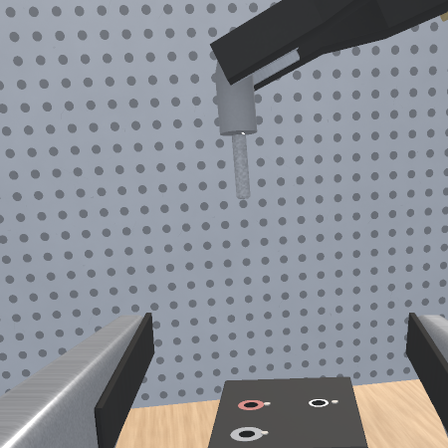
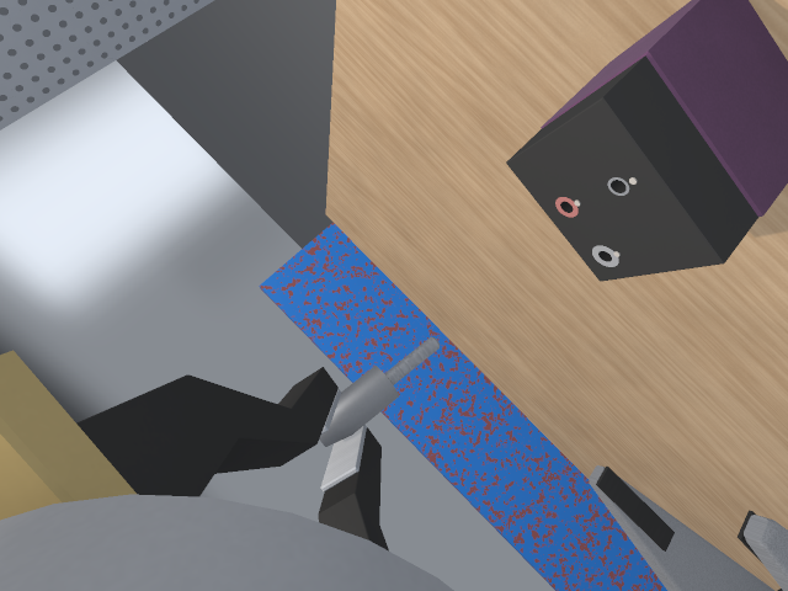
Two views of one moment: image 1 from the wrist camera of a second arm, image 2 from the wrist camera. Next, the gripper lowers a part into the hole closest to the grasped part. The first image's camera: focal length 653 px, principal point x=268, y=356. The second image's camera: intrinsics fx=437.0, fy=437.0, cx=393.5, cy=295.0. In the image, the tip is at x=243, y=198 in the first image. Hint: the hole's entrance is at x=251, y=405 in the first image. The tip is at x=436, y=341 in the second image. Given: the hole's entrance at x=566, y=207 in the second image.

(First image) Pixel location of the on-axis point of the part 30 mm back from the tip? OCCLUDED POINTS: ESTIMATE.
x=235, y=88
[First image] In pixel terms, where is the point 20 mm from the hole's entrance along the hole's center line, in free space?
x=247, y=344
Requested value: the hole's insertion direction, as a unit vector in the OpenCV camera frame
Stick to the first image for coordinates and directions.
[0.04, 0.95, 0.32]
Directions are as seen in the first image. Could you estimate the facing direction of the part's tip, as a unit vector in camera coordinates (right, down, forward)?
[0.07, 0.98, 0.19]
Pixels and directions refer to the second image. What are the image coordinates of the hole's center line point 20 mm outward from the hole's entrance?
x=529, y=246
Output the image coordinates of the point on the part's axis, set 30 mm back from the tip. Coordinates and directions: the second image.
x=351, y=409
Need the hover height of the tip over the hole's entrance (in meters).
0.064 m
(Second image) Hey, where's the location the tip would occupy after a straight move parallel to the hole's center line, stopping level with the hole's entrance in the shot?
x=567, y=203
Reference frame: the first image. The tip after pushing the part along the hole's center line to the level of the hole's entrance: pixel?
x=255, y=403
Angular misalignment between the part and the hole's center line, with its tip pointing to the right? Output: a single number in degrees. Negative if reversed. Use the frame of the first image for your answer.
1
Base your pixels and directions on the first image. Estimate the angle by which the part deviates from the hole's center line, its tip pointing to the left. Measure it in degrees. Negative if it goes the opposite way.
-1
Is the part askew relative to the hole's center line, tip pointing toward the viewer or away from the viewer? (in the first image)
toward
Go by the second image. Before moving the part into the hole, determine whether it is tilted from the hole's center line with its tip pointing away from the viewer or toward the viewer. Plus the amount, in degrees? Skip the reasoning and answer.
0°
